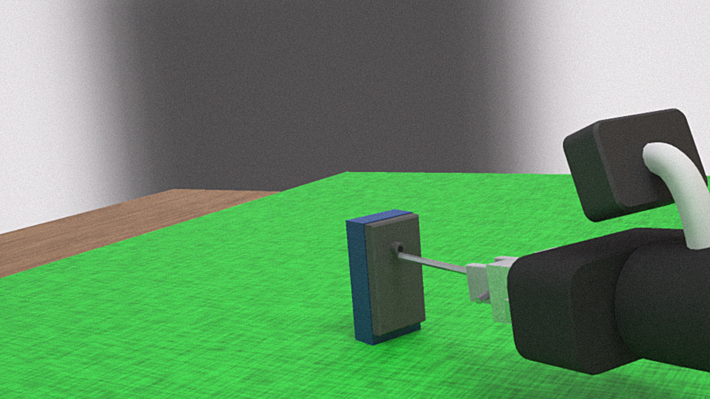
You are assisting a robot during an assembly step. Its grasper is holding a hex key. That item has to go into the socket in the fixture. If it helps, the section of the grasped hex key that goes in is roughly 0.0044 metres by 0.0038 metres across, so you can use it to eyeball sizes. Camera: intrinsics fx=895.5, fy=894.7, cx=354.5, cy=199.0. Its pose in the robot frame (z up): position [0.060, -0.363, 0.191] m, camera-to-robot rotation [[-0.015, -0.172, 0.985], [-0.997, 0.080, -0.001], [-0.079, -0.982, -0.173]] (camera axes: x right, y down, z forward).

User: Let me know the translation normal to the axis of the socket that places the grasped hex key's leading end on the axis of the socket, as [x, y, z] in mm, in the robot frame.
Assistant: [1.0, -1.3, 3.9]

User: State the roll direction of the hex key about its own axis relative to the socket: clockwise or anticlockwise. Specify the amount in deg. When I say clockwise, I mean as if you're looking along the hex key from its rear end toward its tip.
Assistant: Can't tell exactly from this view: somewhere between 20° clockwise and 24° anticlockwise. A closer look or another angle would help.

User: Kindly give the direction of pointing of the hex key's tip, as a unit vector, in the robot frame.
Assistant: [0.73, 0.69, 0.06]

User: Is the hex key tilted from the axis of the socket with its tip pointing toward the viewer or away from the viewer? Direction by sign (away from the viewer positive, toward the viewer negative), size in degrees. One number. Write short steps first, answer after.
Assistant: Tip at (399, 255)
50 mm back along its center line: (462, 270)
If it were straight, that would be at (455, 267)
The difference has a component of 7.5 px away from the viewer
At about 1.21 px/mm, that's 7.5 / 1.21 = 6.2 mm
Its rear end leans asin(6.2 / 50) = 7° that way, so its tip points toward the viewer
Answer: -7

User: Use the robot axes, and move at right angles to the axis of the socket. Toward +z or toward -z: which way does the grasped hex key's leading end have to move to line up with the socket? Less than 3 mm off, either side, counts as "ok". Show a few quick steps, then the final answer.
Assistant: Move toward the bottom of the picture ≈ -4.2 mm, along [-0.21, 0.28, -0.94]
Move away from the viewer ≈ 0.2 mm, along [0.56, -0.75, -0.35]
z: -4.2 × -0.94 + 0.2 × -0.35 = 3.9 mm
Answer: +z

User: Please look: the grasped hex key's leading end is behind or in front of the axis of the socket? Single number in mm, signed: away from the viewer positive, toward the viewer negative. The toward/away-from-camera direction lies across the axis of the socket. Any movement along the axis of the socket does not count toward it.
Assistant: -0.2

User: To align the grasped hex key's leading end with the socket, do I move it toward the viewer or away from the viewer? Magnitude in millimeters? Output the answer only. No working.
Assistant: away, 0.2 mm

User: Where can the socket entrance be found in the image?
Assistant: (400, 249)

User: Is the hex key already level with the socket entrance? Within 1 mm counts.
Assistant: yes

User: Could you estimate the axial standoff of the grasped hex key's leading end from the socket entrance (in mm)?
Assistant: 0.5 mm

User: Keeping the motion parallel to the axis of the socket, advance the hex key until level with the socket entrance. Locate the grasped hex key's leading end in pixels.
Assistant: (399, 255)

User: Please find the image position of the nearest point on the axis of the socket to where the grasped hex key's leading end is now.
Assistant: (401, 249)
